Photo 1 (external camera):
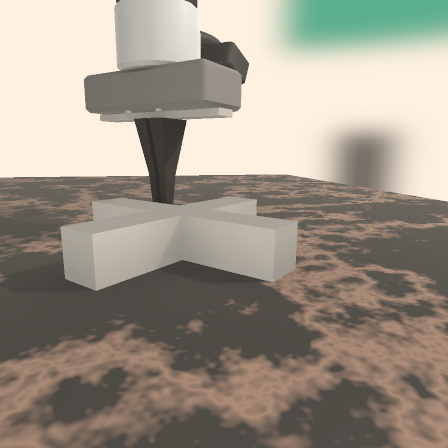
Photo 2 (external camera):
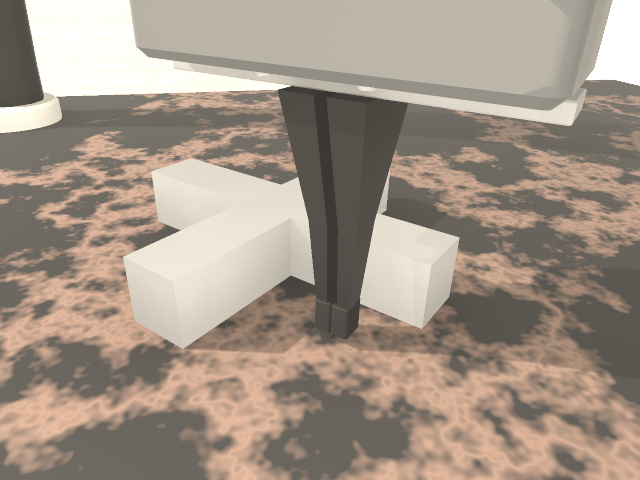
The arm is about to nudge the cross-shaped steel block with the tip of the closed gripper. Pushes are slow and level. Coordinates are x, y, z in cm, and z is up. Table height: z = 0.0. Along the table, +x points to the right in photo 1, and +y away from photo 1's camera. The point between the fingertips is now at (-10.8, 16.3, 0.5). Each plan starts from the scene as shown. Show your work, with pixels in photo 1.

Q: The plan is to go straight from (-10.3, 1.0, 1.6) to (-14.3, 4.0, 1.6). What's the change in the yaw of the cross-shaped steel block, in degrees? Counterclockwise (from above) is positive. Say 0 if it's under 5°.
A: Center of mass: (180, 230)
Path: (124, 268) to (68, 251)
Looking along the push, its line passes 8.0 cm left of the center of mass.
Pushing on the left turns it clockwise.
Answer: -19

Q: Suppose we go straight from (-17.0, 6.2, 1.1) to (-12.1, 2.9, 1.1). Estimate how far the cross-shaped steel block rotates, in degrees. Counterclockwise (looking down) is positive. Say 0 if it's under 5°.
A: Center of mass: (180, 230)
Path: (42, 247) to (99, 264)
Looking along the push, its line passes 7.6 cm right of the center of mass.
Pushing on the right turns it counterclockwise.
Answer: 16

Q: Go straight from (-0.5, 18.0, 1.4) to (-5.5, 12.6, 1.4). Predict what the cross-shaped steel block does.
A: Center of mass: (180, 230)
Path: (272, 214) to (219, 225)
The line of the push goes through the center of mass.
That leaves almost no lever to turn it.
Answer: It slides along with almost no turn.

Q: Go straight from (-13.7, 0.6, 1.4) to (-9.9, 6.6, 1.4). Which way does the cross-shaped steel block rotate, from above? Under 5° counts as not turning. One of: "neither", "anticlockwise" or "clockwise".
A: Center of mass: (180, 230)
Path: (52, 273) to (151, 242)
Looking along the push, its line passes 0.2 cm right of the center of mass.
That leaves almost no lever to turn it.
Answer: neither

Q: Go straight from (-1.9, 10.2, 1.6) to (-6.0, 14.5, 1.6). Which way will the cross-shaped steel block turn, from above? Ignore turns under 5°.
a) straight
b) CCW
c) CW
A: Center of mass: (180, 230)
Path: (267, 228) to (214, 217)
Looking along the push, its line passes 5.2 cm right of the center of mass.
Pushing on the right turns it counterclockwise.
Answer: b
